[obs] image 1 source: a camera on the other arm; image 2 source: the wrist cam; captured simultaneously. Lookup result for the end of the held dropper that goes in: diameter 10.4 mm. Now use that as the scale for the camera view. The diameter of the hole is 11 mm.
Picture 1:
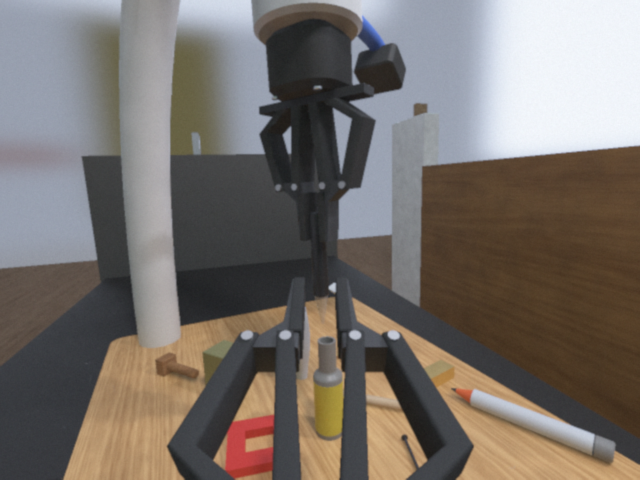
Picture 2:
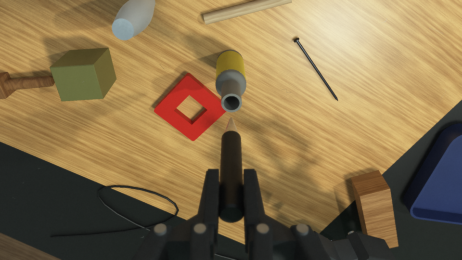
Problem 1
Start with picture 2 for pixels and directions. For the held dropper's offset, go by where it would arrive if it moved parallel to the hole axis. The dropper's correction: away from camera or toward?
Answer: Toward the camera.

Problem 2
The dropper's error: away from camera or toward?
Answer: Away from the camera.

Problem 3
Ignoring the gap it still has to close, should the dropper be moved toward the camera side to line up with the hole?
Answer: Yes
